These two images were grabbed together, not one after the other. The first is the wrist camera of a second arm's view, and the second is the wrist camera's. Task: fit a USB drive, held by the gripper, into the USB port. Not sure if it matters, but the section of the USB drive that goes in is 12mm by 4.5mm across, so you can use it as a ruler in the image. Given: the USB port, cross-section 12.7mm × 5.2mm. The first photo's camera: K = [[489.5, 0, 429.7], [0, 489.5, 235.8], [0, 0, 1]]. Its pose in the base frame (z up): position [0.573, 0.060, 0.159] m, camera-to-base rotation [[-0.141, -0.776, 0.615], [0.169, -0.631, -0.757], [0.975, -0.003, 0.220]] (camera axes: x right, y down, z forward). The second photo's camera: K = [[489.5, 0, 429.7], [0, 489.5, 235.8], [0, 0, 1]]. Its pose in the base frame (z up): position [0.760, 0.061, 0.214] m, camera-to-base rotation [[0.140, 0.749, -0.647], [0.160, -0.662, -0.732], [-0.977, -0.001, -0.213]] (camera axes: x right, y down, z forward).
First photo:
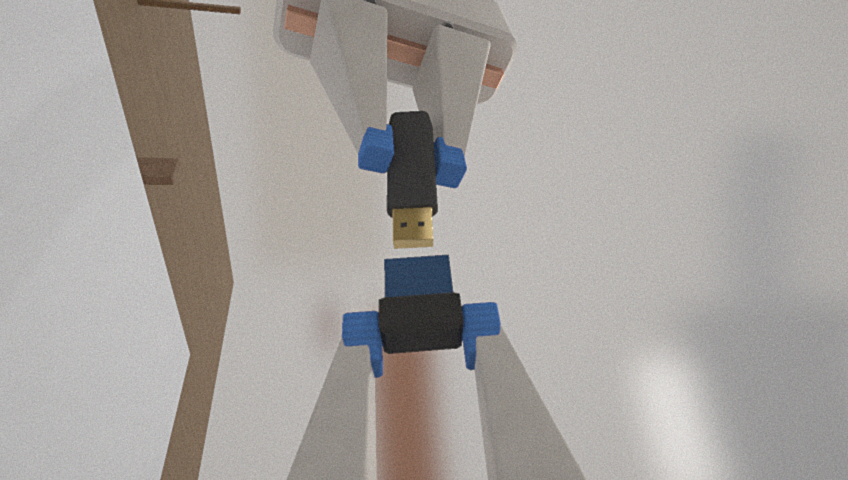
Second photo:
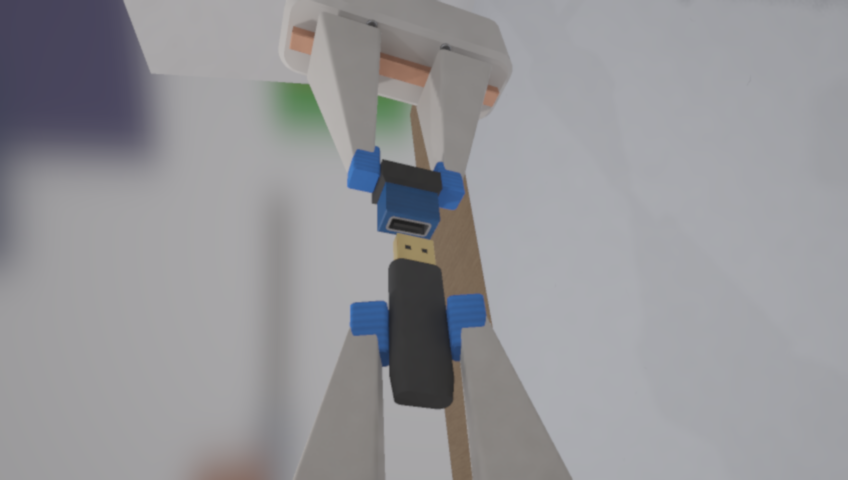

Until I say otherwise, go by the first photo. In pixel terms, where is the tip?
x=413, y=244
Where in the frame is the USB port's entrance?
x=417, y=266
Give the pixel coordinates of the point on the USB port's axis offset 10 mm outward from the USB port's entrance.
x=415, y=240
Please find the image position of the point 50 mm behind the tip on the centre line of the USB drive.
x=410, y=126
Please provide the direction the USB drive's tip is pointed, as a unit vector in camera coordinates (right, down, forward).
[0.04, 0.83, -0.56]
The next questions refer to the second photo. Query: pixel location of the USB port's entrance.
x=408, y=226
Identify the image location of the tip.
x=413, y=241
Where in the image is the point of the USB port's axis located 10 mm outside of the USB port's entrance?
x=410, y=250
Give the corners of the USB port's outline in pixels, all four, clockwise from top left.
x=392, y=217, x=429, y=225, x=424, y=235, x=387, y=228
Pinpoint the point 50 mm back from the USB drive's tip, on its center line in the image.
x=422, y=385
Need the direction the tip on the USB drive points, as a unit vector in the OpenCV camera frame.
[-0.07, -0.68, 0.73]
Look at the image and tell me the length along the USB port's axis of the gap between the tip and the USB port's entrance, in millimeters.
7.3 mm
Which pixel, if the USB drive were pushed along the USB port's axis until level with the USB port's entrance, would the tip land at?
x=412, y=224
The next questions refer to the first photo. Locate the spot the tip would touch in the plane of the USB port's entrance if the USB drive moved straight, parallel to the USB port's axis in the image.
x=414, y=264
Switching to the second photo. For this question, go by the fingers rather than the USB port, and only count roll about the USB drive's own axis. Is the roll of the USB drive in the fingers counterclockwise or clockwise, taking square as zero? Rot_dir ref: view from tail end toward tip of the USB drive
Clockwise
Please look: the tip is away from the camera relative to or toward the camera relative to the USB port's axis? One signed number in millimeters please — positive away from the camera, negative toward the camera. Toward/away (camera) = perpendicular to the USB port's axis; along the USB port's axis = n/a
-1.1
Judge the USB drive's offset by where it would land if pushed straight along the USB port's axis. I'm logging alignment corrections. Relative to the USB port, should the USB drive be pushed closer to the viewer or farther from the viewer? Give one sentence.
It should be pushed farther from the viewer.
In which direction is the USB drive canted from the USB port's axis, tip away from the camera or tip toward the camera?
Away
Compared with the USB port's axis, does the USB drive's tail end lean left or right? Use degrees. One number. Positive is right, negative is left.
0
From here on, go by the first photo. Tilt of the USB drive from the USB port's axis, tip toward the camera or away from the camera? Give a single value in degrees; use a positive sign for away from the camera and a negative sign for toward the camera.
5
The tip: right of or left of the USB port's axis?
Left
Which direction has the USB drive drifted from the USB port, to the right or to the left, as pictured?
It has drifted to the left.
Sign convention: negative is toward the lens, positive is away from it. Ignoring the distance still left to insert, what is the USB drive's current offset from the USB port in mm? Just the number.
-1.4
